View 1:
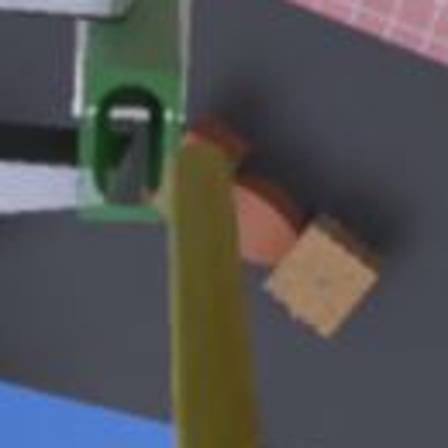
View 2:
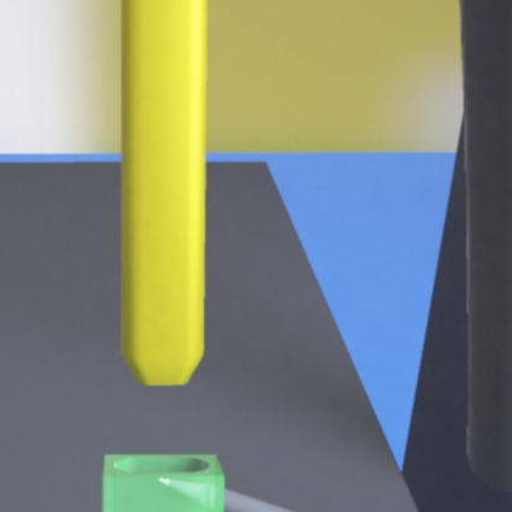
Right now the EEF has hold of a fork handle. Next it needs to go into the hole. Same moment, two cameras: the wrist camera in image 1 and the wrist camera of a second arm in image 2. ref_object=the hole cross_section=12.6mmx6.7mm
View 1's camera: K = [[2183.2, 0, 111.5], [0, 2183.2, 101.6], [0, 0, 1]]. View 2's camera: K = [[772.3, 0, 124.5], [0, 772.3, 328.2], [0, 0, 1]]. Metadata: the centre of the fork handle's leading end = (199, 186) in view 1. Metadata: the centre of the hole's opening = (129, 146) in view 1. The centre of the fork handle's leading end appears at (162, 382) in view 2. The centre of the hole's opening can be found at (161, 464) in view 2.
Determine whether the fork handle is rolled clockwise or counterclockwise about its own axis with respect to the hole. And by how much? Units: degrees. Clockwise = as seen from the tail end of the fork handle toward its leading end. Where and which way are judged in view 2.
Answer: Counterclockwise, 2 degrees
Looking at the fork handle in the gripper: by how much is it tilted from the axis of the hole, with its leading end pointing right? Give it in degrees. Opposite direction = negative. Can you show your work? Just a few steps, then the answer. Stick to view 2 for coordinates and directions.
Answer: Leading end at (162, 382)
30 mm back along its center line: (163, 163)
If it were straight, that would be at (163, 163)
The difference has a component of 0.2 px left
At about 7.43 px/mm, that's 0.2 / 7.43 = 0.0 mm
Its tail end leans asin(0.0 / 30) = 0° that way
So: 0
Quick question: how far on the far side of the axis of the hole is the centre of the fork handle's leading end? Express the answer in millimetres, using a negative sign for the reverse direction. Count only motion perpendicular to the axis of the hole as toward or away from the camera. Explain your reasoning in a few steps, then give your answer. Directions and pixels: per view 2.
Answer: View 2: leading end at (162, 382), hole at (161, 464)
View 1: leading end at (199, 186), hole at (129, 146)
Let g be the gap along the axis, d the offset away from view 2's camera, and s the offset to the right in view 2
s ≈ 0.0 mm
In view 2 it looks 11.3 mm out along the axis: 0.96 g + 0.29 d = 11.3
In view 1 it looks 6.6 mm across the axis (right is positive): 1.0 d - 0.06 s = 6.6
Solving: g = 9.8 mm, d = 6.6 mm
So: 6.6
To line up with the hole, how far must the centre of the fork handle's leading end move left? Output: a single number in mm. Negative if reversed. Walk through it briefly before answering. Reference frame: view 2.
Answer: Leading end at (162, 382), hole at (161, 464)
Gap along the axis ≈ 9.8 mm
Pushed straight in, it lands at (161, 450)
Its miss has a component of 0.1 px left
Scale that way ≈ 7.33 px/mm
Offset = 0.1 / 7.33 = 0.0 mm
So: 0.0
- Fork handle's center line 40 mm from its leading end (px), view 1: (211, 366)
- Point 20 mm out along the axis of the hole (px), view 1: (126, 219)
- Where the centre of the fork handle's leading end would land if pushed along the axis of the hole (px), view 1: (197, 152)
